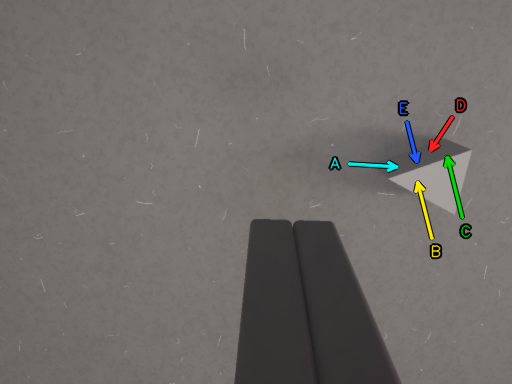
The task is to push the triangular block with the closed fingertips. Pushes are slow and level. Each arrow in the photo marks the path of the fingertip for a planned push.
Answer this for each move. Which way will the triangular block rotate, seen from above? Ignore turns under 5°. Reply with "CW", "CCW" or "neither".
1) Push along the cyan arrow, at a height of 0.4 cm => neither
